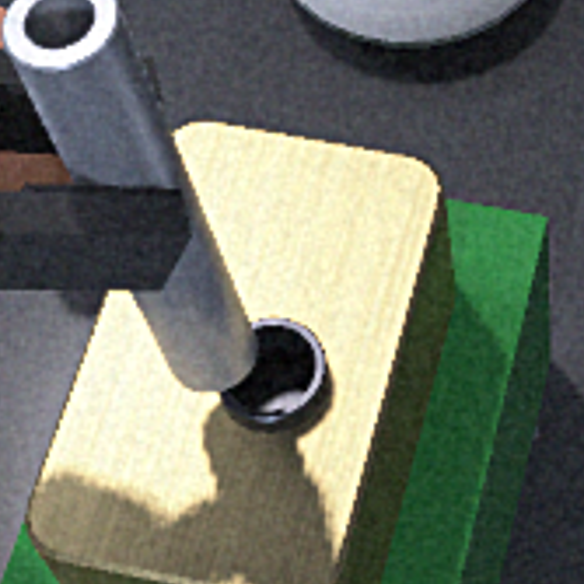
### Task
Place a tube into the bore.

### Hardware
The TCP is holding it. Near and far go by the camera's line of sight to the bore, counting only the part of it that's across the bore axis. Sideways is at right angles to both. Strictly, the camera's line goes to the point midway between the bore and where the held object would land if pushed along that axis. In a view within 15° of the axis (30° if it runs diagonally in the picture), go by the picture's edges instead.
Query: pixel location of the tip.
[212, 351]
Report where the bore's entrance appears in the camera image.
[269, 367]
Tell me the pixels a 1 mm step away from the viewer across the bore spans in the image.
6.4
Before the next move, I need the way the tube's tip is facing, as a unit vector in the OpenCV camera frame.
[0.07, 0.56, 0.83]
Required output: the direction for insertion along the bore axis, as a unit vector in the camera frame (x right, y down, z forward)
[0.01, 0.54, 0.84]
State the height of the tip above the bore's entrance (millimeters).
9.2 mm
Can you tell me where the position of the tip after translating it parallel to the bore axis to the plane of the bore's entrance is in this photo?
[223, 379]
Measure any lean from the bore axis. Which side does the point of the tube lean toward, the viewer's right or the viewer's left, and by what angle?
The viewer's right, 2.4°
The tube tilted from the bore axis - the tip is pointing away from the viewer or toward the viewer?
toward
